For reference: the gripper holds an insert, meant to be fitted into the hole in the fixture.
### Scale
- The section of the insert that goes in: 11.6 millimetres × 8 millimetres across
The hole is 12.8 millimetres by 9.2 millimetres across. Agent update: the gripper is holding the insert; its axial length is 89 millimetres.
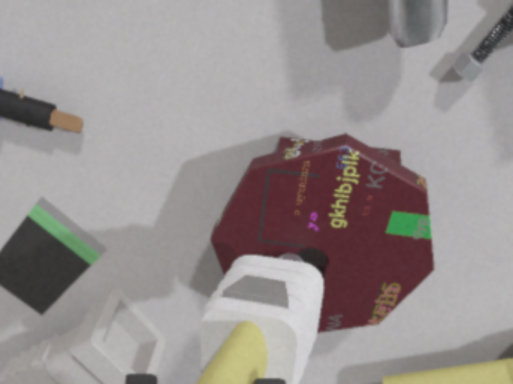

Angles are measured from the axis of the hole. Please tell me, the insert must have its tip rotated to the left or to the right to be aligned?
To the left.
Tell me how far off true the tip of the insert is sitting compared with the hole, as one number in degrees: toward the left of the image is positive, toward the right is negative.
-9°
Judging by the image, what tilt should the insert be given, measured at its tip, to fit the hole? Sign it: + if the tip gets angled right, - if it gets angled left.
-9°
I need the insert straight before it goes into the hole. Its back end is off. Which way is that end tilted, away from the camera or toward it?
Toward the camera.
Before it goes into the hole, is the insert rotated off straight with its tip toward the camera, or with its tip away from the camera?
It's rotated with its tip away from the camera.
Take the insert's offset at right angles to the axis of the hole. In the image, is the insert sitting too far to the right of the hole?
No
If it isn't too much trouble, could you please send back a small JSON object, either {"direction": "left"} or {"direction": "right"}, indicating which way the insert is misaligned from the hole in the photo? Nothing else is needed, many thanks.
{"direction": "left"}
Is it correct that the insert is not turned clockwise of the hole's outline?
Yes
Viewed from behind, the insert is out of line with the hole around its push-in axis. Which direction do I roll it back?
Clockwise
